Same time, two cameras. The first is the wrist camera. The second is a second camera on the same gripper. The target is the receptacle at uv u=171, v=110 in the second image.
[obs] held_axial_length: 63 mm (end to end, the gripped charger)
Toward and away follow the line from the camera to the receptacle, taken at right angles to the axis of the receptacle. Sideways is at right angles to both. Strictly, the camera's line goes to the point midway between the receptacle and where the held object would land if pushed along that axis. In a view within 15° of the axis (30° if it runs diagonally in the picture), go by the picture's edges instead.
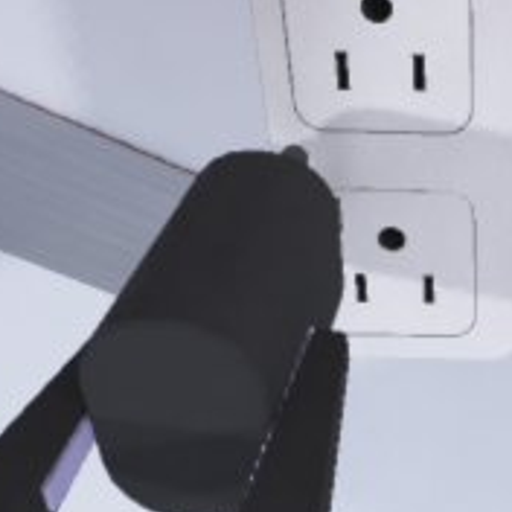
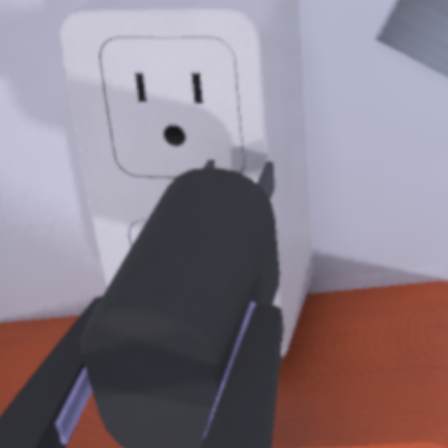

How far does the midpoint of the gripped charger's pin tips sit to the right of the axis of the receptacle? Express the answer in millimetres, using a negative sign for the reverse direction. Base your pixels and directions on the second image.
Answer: 22.8
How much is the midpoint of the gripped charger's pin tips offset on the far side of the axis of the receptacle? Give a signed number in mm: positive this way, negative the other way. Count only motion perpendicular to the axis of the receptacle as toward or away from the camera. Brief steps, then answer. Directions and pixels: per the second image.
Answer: The second image: tip at [243, 194], receptacle at [171, 110]
The first image: tip at [299, 185], receptacle at [393, 266]
Let g be the gap along the axis, d the offset away from the second image's camera, and s the offset to the right in the second image
s ≈ 22.8 mm
In the second image it looks 3.9 mm out along the axis: 0.53 g + 0.84 d - 0.1 s = 3.9
In the first image it looks -10.1 mm out along the axis: 0.56 g - 0.77 d - 0.31 s = -10.1
Solving: g = 2.5 mm, d = 5.8 mm
Answer: 5.8
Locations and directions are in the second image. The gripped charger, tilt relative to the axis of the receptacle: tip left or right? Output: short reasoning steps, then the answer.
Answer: Tip at [243, 194]
50 mm back along its center line: [177, 343]
If it were straight, that would be at [167, 341]
The difference has a component of 8.5 px right
At about 5.92 px/mm, that's 8.5 / 5.92 = 1.4 mm
Its tail end leans asin(1.4 / 50) = 2° that way, so its tip points left
Answer: left
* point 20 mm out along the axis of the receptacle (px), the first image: [378, 330]
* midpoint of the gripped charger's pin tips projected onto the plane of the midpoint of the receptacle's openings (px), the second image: [246, 188]
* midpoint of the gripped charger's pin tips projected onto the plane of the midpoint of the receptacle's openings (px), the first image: [301, 178]
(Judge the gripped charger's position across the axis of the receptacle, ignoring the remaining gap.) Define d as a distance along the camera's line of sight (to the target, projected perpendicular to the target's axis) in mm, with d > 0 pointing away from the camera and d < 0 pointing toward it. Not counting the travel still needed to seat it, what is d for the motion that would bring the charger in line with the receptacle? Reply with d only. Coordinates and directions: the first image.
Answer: 12.1
